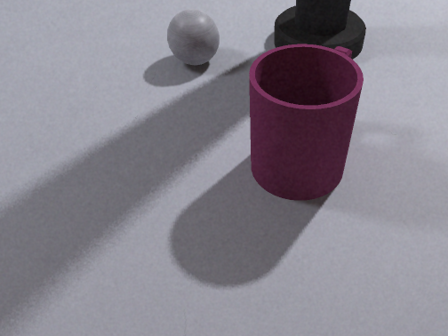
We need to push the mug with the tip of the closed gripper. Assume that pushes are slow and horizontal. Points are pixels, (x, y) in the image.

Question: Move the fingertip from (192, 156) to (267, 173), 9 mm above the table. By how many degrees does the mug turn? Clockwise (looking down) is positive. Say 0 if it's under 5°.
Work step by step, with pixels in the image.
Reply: In the image, it goes mostly right.
The center of mass is at (304, 125). Projected to the push's height, it's at (301, 151).
The push's line passes below the center of mass.
Pushing right, below the center of mass, turns it counterclockwise.
Answer: -45
